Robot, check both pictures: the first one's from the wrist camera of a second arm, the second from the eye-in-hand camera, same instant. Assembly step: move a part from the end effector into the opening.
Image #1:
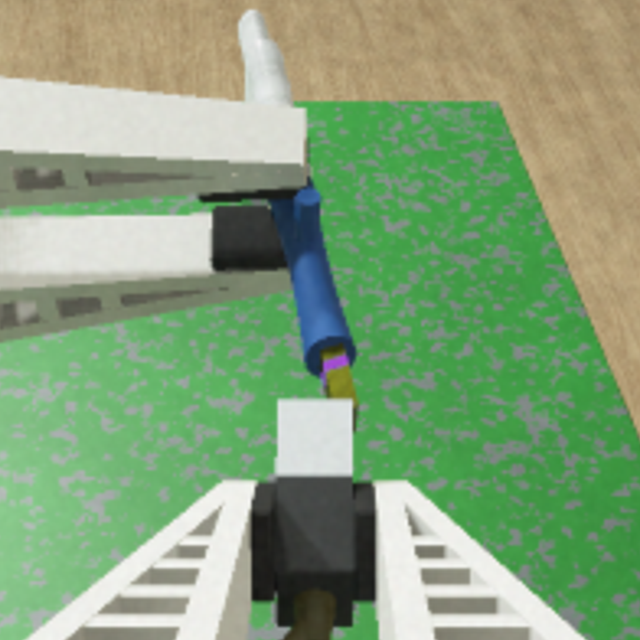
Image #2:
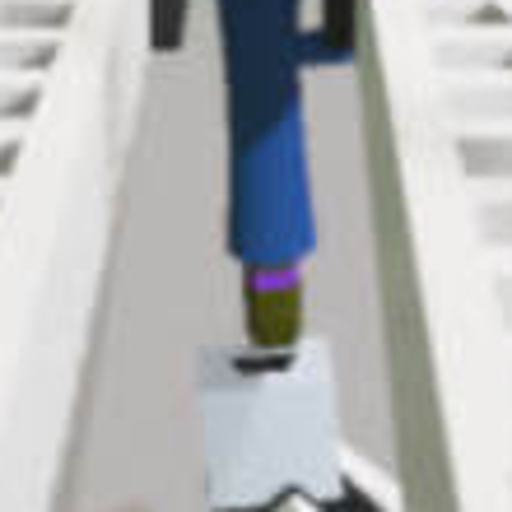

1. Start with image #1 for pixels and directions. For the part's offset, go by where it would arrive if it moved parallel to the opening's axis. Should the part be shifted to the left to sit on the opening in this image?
Yes

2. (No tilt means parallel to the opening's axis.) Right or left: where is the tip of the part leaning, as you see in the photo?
right

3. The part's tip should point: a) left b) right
a

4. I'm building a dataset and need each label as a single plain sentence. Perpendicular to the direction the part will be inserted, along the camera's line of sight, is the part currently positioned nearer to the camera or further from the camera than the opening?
It is positioned nearer to the camera.

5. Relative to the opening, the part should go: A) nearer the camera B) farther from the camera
B
